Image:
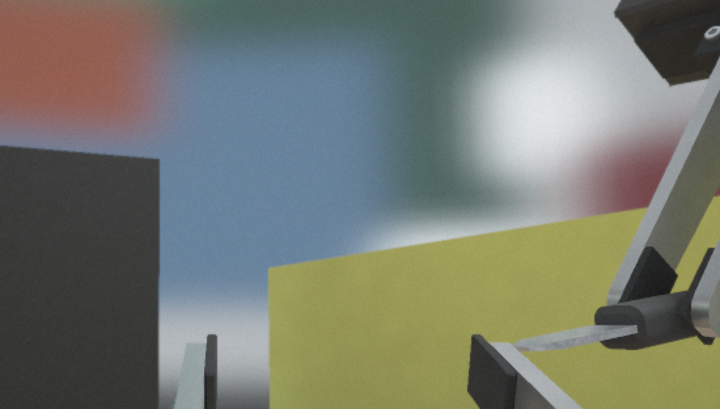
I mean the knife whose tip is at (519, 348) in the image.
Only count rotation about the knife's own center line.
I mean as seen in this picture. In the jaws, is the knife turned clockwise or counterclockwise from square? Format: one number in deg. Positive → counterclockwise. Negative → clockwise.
7

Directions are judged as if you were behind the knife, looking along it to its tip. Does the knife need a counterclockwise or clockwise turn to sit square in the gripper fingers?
Counterclockwise

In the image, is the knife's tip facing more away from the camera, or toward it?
Toward

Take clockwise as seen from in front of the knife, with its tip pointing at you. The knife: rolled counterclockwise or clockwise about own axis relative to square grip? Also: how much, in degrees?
7° counterclockwise

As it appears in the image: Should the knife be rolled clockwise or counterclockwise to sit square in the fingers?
Clockwise
